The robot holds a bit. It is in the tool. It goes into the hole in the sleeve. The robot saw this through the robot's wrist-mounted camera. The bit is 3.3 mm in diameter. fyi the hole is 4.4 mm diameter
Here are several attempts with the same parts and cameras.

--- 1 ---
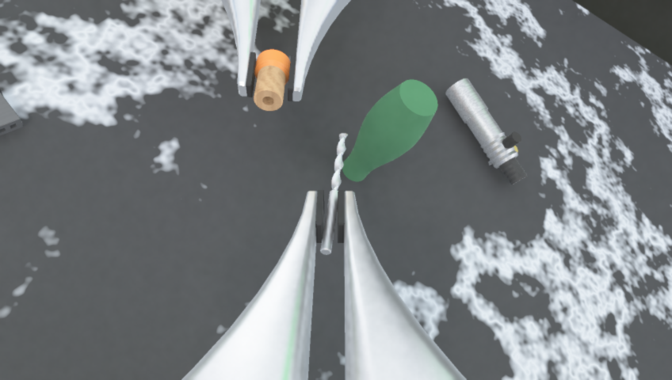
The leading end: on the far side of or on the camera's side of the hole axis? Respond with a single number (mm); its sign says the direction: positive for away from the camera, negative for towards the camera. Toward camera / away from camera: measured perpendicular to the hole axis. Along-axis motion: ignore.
3.9

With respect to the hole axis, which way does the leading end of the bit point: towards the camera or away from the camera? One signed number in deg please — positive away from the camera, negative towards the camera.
4

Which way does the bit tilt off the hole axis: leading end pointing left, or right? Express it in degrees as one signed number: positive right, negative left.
6
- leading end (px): (343, 134)
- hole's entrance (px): (268, 100)

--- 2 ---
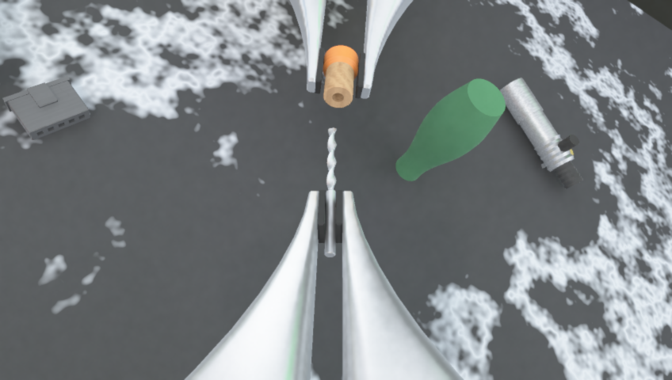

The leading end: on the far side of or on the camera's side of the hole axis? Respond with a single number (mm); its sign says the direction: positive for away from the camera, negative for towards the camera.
6.7

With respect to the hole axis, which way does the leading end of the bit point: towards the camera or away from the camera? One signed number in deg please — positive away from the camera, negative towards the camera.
1

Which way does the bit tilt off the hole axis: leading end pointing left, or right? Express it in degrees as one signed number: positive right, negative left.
-3
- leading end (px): (332, 129)
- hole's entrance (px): (338, 97)

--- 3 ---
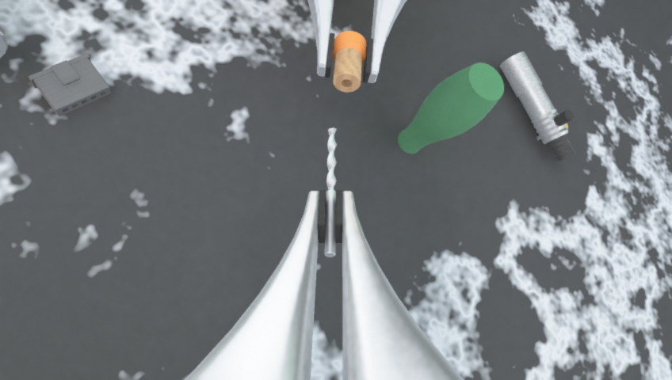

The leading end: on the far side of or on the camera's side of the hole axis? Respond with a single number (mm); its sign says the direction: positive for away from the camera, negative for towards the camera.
0.4

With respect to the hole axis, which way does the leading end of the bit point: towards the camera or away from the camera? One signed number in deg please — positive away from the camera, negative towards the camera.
7

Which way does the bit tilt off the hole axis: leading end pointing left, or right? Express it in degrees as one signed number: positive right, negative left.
-3
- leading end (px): (332, 129)
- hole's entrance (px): (346, 83)

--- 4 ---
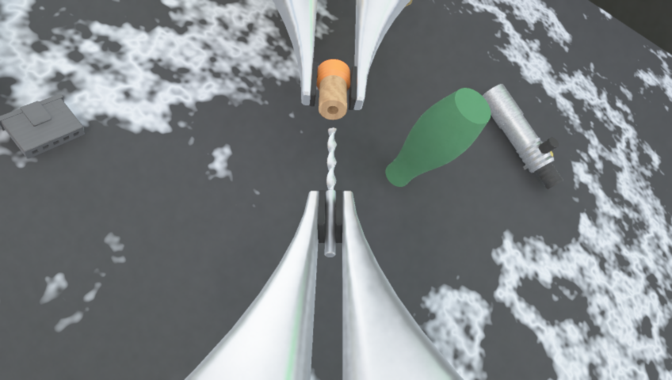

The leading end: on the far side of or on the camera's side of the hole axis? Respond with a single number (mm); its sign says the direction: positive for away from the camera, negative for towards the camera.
0.0

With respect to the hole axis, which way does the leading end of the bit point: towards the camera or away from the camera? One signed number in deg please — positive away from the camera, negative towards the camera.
0

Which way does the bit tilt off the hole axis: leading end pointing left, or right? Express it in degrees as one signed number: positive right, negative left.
0
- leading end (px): (332, 129)
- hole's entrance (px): (332, 110)

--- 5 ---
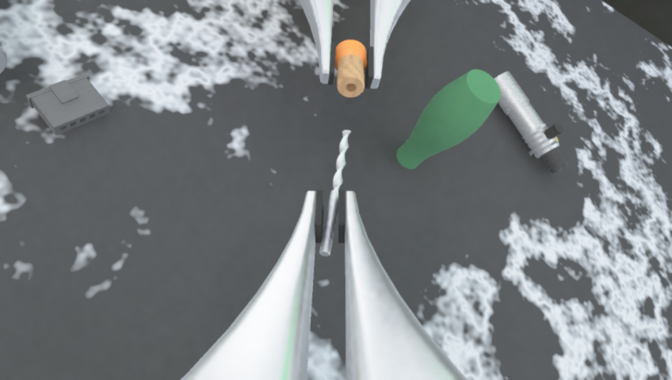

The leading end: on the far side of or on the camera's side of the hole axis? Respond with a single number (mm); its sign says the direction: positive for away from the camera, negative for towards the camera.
1.2

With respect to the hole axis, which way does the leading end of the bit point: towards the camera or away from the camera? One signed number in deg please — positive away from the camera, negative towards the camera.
1

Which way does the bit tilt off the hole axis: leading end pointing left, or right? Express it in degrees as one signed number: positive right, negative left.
8
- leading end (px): (346, 131)
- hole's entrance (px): (350, 87)

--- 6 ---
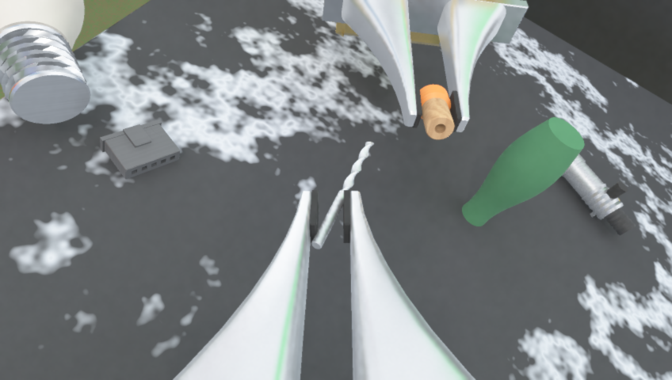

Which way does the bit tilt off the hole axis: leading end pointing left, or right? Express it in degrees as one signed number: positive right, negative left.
20
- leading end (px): (369, 143)
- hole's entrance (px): (440, 128)

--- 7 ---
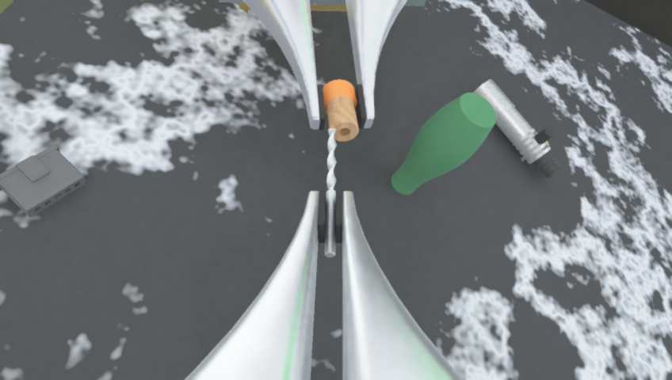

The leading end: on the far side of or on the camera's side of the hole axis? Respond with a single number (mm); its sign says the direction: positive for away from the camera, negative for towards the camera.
-3.5

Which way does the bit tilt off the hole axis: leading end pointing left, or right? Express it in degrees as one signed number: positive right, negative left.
7
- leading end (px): (332, 129)
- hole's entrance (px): (344, 132)
